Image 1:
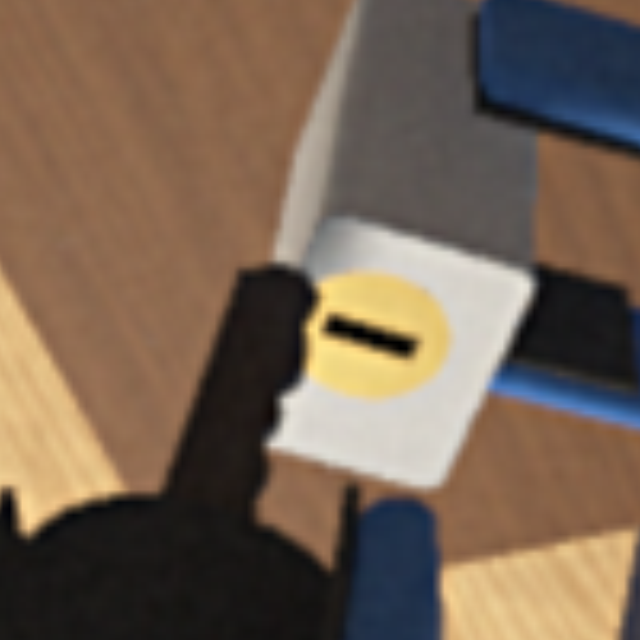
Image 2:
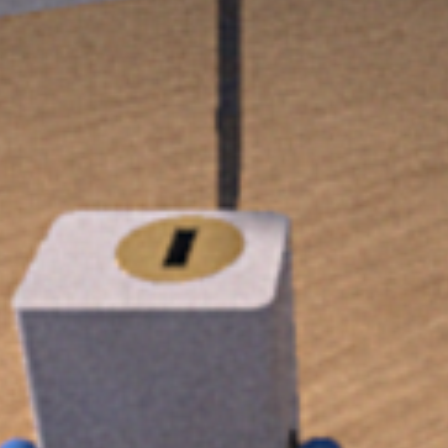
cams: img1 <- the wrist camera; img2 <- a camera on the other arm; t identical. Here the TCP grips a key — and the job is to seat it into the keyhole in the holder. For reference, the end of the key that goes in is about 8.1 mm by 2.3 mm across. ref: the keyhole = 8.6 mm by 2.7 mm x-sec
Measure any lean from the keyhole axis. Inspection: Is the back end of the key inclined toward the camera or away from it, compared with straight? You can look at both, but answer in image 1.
The back end is inclined 4° toward the camera.

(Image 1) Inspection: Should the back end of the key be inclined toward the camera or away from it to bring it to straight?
The back end should be inclined 4° away from the camera.

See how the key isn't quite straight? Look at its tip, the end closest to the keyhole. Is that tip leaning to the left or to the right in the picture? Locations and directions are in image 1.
Right

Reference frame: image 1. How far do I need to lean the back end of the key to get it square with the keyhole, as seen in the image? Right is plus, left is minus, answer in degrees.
3°

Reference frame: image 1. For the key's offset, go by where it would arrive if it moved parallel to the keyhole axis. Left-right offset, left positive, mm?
7.9 mm

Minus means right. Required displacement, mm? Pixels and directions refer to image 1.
-7.9 mm

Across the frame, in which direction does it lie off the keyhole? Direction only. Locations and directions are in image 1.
left

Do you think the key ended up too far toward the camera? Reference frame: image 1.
Yes

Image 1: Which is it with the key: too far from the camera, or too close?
Too close to the camera, 5.4 mm.

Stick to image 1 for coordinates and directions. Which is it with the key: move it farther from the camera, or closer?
Move it farther from the camera, 5.4 mm.
